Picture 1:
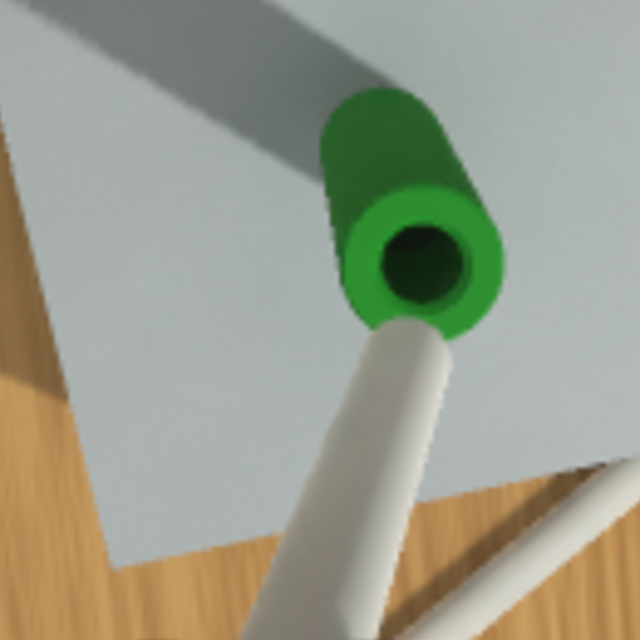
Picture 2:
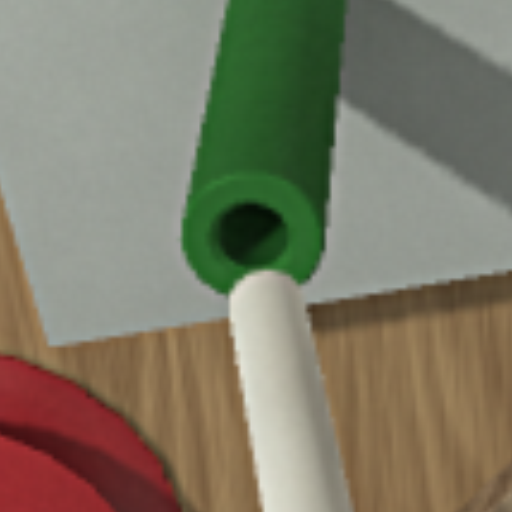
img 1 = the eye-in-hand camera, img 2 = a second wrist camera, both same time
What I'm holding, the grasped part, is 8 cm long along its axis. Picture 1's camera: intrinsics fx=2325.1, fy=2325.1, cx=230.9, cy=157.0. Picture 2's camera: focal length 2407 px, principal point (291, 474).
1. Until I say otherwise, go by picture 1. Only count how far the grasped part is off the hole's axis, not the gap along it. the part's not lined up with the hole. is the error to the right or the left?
to the left
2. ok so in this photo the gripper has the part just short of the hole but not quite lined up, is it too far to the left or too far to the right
too far to the left
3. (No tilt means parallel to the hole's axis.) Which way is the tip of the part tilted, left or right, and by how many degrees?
Right, 9 degrees
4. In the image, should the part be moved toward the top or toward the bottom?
Top
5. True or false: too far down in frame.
True
